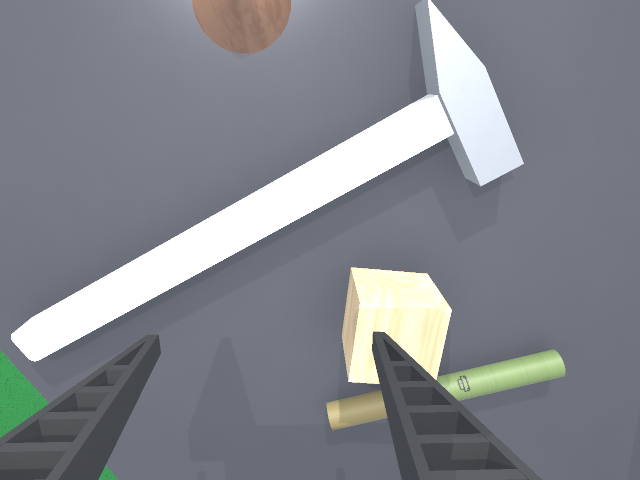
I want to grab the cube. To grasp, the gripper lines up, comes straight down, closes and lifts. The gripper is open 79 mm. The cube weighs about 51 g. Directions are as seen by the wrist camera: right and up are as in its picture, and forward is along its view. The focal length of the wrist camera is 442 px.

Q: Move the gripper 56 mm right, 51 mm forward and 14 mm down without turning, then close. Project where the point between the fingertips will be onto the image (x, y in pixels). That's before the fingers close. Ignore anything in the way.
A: (394, 346)

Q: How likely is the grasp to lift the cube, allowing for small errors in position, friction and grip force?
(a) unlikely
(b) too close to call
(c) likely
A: b

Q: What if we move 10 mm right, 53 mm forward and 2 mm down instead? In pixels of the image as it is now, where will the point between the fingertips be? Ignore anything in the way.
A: (300, 320)

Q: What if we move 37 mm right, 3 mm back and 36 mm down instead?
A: (365, 442)
